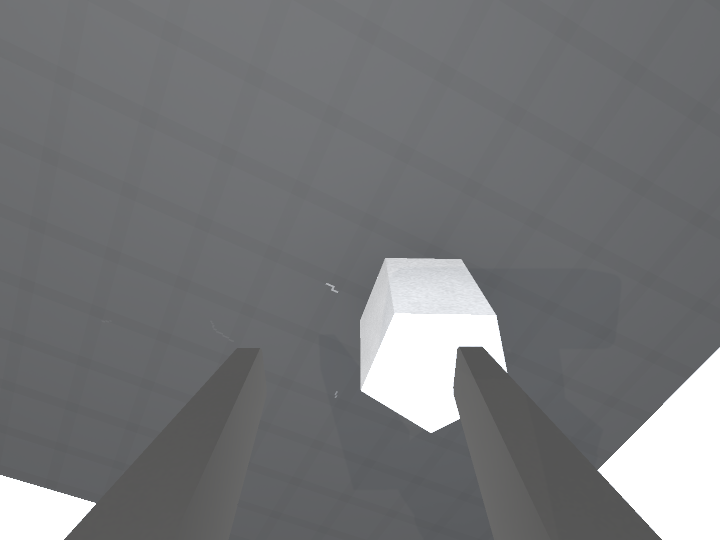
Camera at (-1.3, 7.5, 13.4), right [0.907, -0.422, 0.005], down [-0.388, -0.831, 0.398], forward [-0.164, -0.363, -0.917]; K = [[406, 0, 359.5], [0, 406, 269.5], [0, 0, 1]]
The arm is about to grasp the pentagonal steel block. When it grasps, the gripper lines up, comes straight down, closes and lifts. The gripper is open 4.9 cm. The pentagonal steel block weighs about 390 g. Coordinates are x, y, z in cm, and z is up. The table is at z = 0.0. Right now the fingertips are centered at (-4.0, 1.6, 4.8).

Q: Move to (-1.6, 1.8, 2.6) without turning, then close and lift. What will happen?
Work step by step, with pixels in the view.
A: Open fingertips: (347, 289) and (513, 288)
Their height above the table: 2.6 cm
Way in: clear.
The fingers overlap it by 1.4 cm from their tips.
Width at the pads: 3.1 cm
Once gripped, the pads press on it about 20° from head-on.
Weight: about 390 g
Center of mass: (427, 333), 1.7 cm horizontally from the middle of where it's gripped
The pads can hold that.
Answer: It's held firmly, and lifts cleanly.
